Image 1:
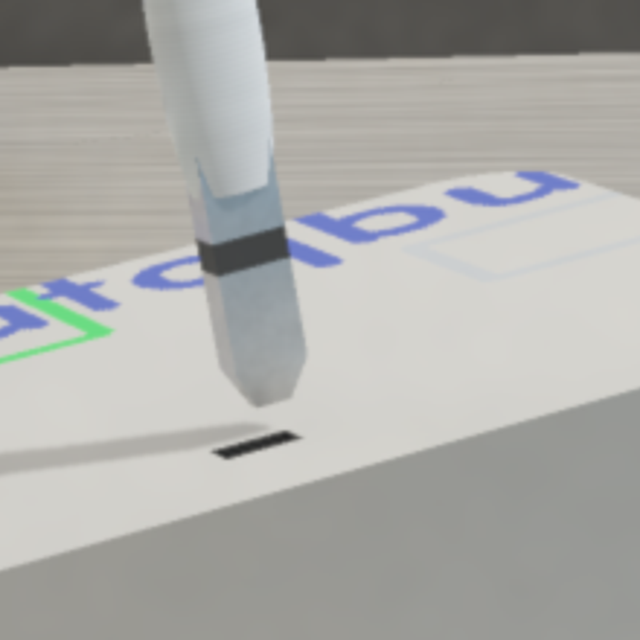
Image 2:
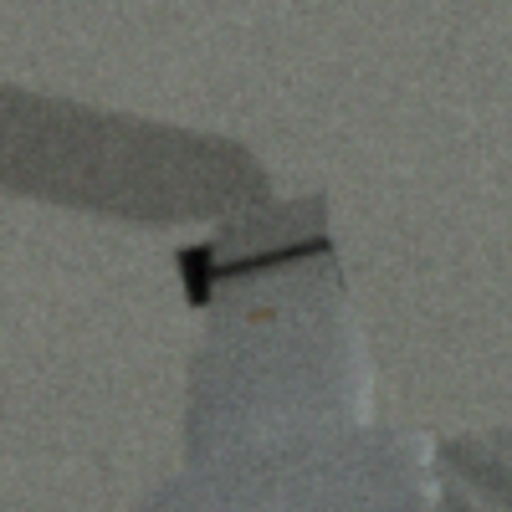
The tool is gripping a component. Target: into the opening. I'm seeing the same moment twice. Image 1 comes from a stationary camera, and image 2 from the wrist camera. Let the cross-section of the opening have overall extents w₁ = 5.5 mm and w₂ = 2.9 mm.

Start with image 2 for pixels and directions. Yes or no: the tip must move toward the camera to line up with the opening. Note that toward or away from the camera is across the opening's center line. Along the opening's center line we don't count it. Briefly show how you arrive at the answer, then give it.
Image 2: tip at (278, 217), opening at (240, 265)
Image 1: tip at (270, 401), opening at (256, 444)
Let g be the gap along the axis, d the offset away from image 2's camera, and s the offset to the right in image 2
s ≈ 1.7 mm
In image 2 it looks -2.2 mm out along the axis: 0.28 g + 0.96 d - 0.02 s = -2.2
In image 1 it looks 2.6 mm out along the axis: 0.96 g - 0.28 d + 0.03 s = 2.6
Solving: g = 1.8 mm, d = -2.8 mm
So: no
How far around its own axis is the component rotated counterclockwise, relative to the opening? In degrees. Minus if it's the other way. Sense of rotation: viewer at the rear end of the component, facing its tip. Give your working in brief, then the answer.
Across its tip, its midline runs from (252, 224) to (304, 210)
Matched to the opening, that would run from (252, 223) to (304, 210)
So it's rolled about 2° counterclockwise
So: 2
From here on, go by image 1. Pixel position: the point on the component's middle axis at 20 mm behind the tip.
(217, 101)
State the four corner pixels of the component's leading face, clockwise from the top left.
(249, 404), (283, 394), (291, 398), (257, 408)
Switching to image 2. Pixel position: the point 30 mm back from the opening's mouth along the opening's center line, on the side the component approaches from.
(233, 489)
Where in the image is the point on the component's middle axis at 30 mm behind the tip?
(278, 446)
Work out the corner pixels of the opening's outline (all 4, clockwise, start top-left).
(174, 250), (290, 221), (306, 280), (190, 308)
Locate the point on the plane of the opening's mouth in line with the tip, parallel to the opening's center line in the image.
(278, 206)
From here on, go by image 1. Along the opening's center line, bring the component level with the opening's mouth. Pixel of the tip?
(275, 428)
